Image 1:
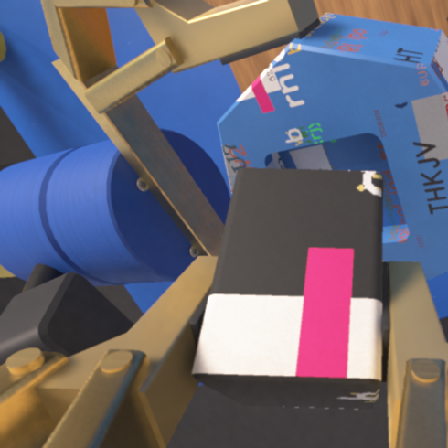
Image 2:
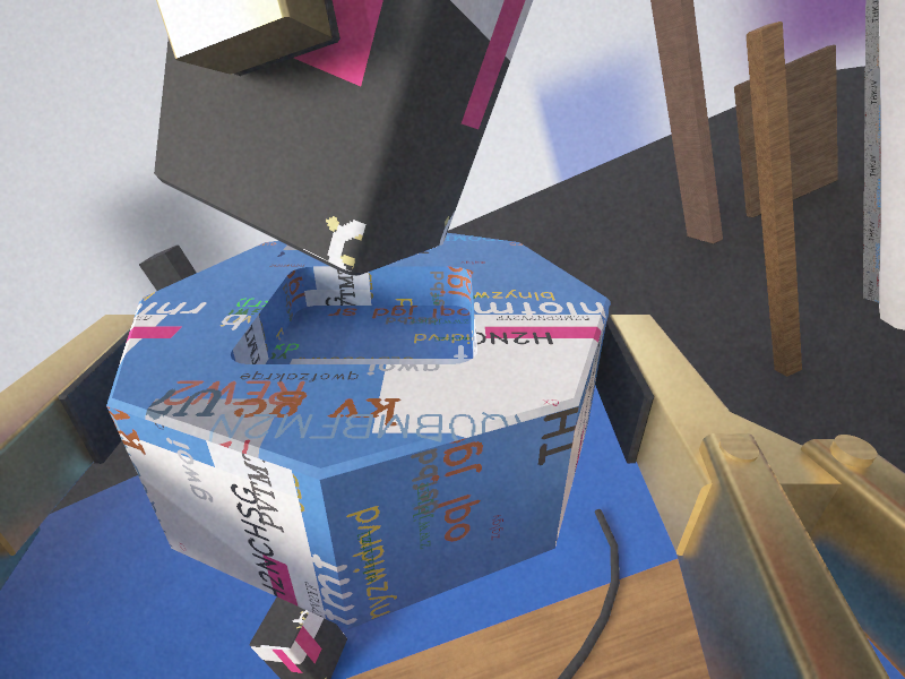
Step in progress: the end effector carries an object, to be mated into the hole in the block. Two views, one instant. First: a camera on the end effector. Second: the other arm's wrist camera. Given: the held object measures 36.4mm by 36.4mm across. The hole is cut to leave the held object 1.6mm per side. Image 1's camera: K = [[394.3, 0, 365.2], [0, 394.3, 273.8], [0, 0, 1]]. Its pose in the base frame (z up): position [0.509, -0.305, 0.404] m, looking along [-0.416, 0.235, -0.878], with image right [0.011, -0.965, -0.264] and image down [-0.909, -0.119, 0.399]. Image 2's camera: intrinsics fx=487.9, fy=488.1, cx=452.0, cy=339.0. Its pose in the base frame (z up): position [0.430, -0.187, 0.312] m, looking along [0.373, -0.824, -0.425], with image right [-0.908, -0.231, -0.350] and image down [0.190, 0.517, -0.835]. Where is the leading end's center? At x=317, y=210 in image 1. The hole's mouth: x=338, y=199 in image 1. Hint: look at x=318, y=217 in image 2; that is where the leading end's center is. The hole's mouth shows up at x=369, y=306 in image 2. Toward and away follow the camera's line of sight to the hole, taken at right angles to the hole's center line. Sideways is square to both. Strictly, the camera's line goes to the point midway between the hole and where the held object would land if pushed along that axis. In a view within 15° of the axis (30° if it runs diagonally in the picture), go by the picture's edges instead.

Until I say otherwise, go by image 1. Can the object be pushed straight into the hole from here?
No. Tilt the object's back end 17.4° left and 12.0° closer to the camera, pivoting on its leading end. Twist it 20.8° counterclockwise, as seen from its back end. Shift the object 4 mm right and 6 mm farther from the camera. Then slide it straight in.

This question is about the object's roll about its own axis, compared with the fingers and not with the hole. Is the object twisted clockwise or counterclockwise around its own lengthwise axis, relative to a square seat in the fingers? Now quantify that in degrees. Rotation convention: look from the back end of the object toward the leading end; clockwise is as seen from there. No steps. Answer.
0.0°
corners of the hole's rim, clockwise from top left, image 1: x=259, y=155, x=378, y=130, x=411, y=240, x=309, y=250
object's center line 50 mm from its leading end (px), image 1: x=298, y=391
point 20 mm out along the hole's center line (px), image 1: x=320, y=238
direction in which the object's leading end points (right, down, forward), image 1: [0.03, -0.90, 0.44]
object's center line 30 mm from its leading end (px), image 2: x=366, y=26
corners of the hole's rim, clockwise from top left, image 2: x=293, y=266, x=470, y=266, x=478, y=364, x=221, y=364
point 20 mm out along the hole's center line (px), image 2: x=358, y=200
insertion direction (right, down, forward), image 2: [0.00, 0.86, 0.51]
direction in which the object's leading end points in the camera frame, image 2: [-0.35, 0.84, 0.40]
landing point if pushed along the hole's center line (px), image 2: x=330, y=304
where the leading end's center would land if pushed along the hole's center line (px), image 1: x=333, y=179

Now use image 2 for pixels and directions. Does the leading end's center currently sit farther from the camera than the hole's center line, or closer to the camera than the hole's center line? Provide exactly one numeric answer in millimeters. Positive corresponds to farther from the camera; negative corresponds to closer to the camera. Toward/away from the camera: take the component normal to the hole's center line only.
3

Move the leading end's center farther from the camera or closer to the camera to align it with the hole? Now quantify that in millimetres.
closer, 3 mm
